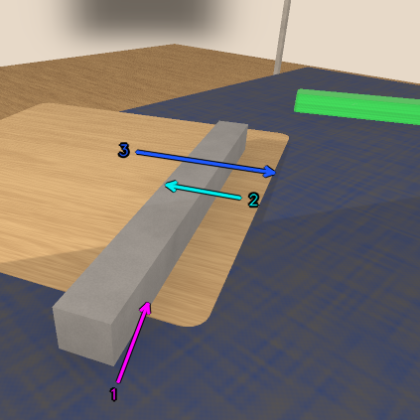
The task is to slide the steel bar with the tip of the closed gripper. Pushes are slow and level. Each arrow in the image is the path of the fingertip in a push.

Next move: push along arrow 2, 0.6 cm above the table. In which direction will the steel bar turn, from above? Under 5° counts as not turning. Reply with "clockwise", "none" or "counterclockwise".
counterclockwise

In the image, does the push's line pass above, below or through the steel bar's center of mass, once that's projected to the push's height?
Above it

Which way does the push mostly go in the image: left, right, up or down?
left
